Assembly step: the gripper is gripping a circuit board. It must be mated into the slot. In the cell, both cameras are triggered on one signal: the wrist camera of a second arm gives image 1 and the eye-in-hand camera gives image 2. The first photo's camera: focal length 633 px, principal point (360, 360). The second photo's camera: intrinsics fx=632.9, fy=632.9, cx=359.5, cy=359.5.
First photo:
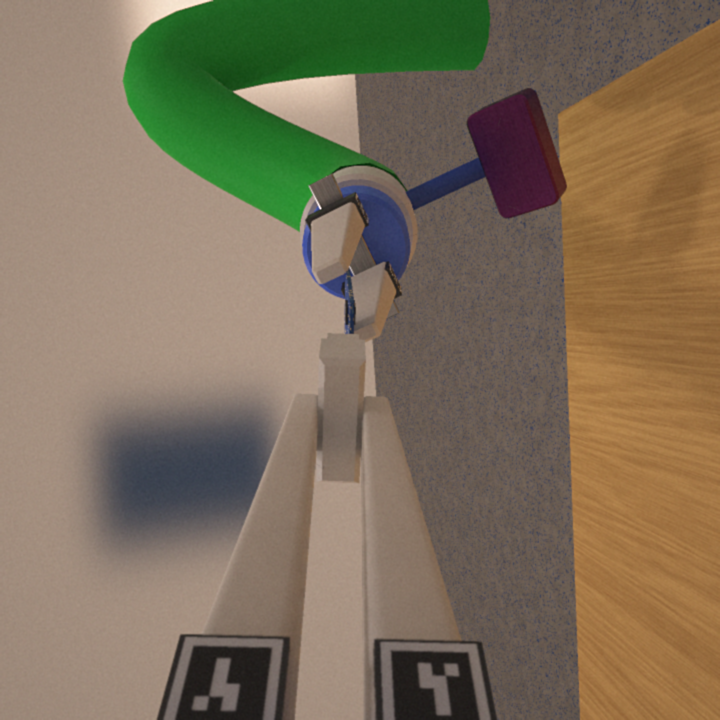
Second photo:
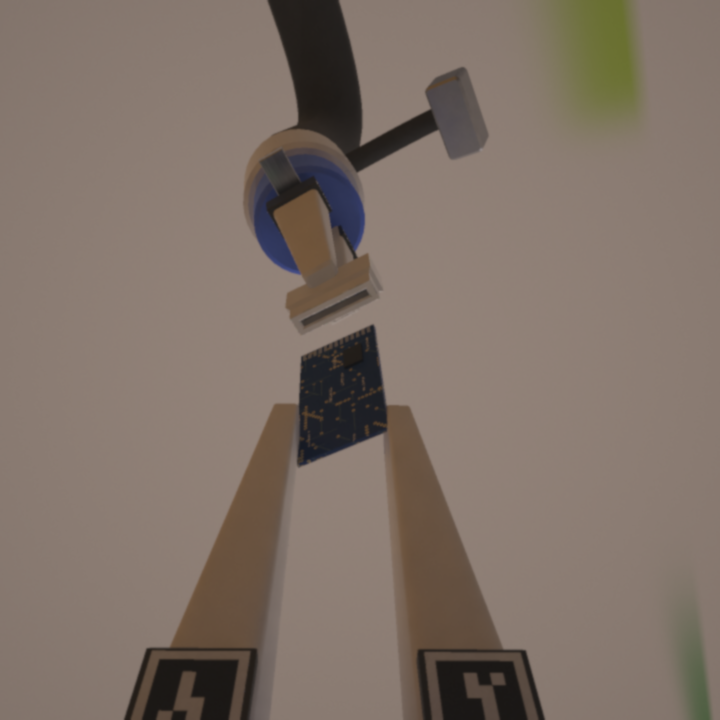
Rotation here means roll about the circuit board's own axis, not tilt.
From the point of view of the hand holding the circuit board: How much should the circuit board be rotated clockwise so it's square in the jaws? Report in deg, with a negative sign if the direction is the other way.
28

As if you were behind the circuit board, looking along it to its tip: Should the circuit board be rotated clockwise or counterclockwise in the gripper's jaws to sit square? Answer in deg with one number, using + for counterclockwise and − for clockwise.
-28

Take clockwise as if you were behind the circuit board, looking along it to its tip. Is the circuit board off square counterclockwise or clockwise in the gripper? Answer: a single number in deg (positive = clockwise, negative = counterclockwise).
-28

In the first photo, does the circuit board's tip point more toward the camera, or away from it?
toward
